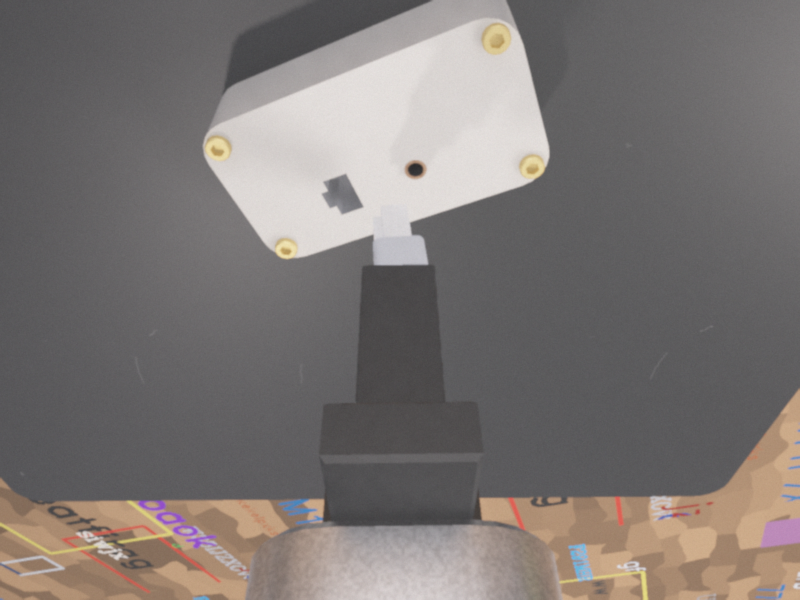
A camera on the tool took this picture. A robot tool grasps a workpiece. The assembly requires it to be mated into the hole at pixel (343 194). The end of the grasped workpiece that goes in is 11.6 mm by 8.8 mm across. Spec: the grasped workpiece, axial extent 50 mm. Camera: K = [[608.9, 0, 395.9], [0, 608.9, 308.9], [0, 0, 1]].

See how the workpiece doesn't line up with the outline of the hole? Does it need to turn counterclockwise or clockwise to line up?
counterclockwise

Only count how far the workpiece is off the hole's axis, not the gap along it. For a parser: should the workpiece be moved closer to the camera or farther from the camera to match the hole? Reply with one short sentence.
It should be moved farther from the camera.

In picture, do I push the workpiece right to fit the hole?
No

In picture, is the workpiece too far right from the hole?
Yes

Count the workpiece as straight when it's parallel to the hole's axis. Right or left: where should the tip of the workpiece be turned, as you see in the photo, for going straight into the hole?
right
